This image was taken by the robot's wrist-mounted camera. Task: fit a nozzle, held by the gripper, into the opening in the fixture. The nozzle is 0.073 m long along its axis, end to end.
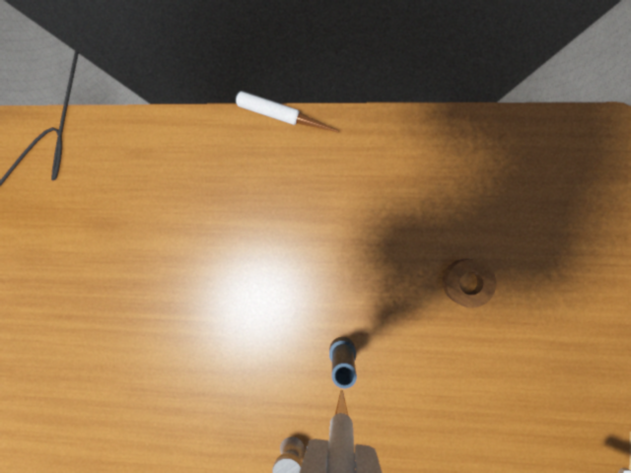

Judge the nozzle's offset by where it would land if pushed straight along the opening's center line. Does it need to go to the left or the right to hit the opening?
right
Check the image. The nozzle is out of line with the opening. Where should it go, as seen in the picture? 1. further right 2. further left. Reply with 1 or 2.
1
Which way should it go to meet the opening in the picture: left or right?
Right
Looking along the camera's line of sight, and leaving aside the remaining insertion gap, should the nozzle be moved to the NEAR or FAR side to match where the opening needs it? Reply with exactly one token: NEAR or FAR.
NEAR
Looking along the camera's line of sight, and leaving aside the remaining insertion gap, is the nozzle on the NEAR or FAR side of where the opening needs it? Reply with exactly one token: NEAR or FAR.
FAR
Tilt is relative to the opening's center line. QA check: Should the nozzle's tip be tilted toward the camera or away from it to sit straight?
The tip should be tilted 3° toward the camera.
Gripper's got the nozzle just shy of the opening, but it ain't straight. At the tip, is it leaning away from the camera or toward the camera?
Away
